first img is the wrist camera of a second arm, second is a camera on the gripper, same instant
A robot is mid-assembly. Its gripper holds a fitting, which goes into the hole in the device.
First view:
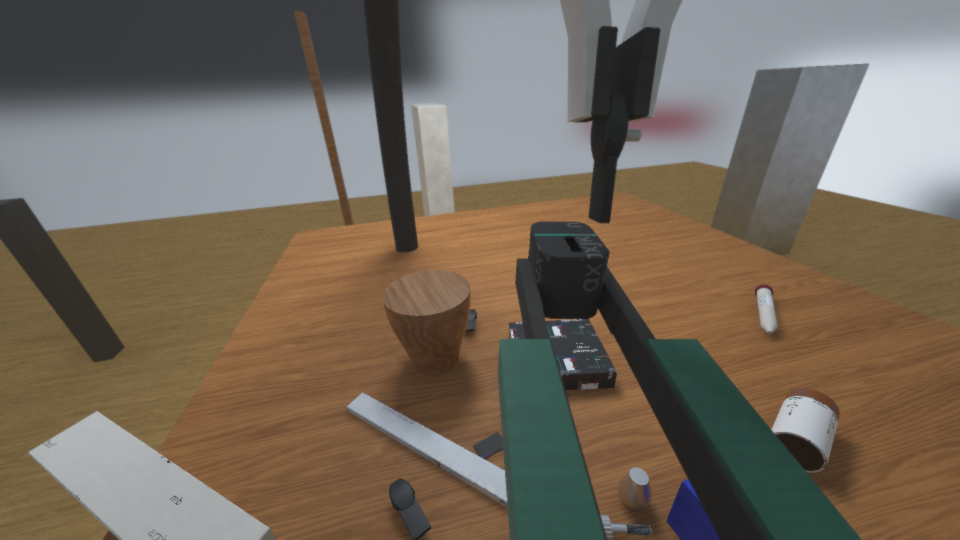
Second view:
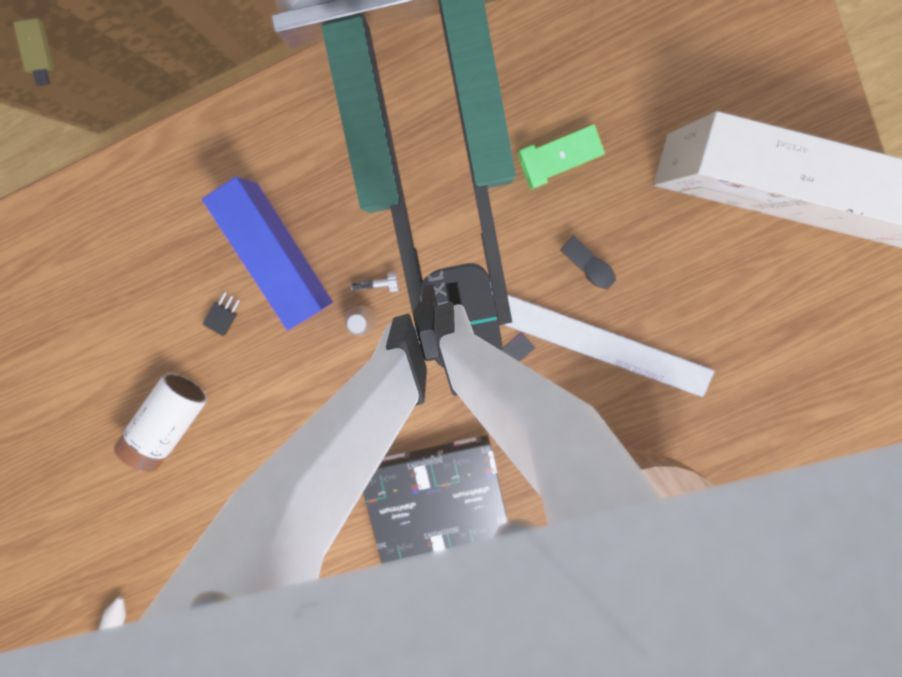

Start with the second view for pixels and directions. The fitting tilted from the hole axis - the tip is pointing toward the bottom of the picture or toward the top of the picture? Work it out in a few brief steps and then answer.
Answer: Tip at (432, 302)
30 mm back along its center line: (430, 330)
If it were straight, that would be at (426, 311)
The difference has a component of 19.0 px toward the bottom of the picture
At about 3.33 px/mm, that's 19.0 / 3.33 = 5.7 mm
Its back end leans asin(5.7 / 30) = 11° that way, so its tip points toward the top of the picture
Answer: up
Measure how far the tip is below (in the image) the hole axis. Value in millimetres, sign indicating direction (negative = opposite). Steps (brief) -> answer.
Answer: Tip at (432, 302), hole at (454, 301)
Gap along the axis ≈ 10.1 mm
Pushed straight in, it lands at (434, 299)
Its miss has a component of 1.5 px toward the top of the picture
Scale that way ≈ 2.78 px/mm
Offset = 1.5 / 2.78 = 0.5 mm
Answer: -0.5
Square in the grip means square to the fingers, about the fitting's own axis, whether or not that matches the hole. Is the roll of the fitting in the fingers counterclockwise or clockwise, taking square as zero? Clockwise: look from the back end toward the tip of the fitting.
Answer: clockwise
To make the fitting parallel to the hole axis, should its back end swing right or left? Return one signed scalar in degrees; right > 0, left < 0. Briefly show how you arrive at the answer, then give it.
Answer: Tip at (432, 302)
30 mm back along its center line: (430, 330)
If it were straight, that would be at (426, 311)
The difference has a component of 4.1 px right
At about 3.35 px/mm, that's 4.1 / 3.35 = 1.2 mm
Its back end leans asin(1.2 / 30) = 2° that way, so its tip points left
Answer: -2
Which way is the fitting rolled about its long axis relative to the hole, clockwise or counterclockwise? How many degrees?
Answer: 0°
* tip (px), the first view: (598, 220)
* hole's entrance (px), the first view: (573, 243)
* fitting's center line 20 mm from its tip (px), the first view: (604, 163)
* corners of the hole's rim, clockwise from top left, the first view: (564, 236), (574, 236), (583, 251), (573, 251)
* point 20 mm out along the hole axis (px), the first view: (581, 192)
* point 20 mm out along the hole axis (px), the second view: (452, 306)
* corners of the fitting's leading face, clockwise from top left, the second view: (424, 286), (433, 284), (440, 318), (432, 320)
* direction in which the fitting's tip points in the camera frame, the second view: [0.00, -0.34, 0.94]
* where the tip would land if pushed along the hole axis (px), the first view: (593, 245)
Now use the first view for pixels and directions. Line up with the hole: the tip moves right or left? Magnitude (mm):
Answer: 7.4 mm left
